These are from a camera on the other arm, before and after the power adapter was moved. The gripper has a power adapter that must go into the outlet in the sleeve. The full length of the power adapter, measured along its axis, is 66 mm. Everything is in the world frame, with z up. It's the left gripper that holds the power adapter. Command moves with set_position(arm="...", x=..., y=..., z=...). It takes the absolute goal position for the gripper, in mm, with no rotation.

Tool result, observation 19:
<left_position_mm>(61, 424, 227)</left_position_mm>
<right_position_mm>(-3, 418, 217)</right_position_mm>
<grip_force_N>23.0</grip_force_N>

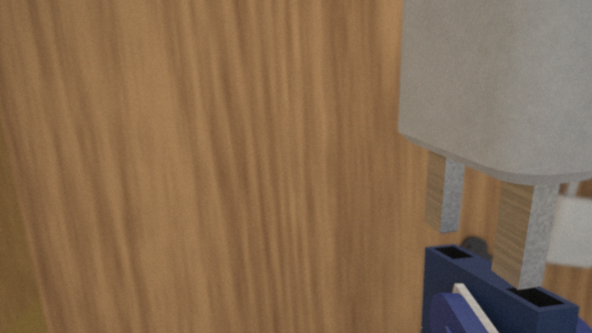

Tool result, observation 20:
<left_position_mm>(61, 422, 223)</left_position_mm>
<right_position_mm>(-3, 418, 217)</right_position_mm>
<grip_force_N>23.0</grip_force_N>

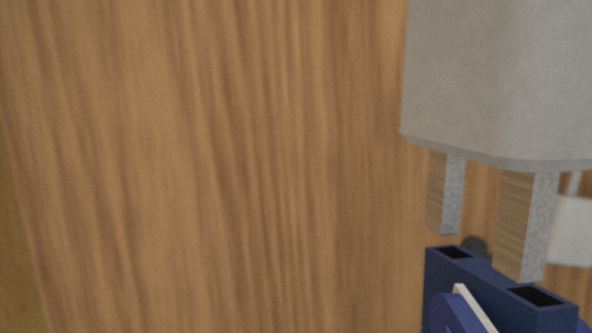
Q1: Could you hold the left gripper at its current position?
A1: set_position(arm="left", x=61, y=422, z=223)

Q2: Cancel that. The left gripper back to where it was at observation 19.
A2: set_position(arm="left", x=61, y=424, z=227)
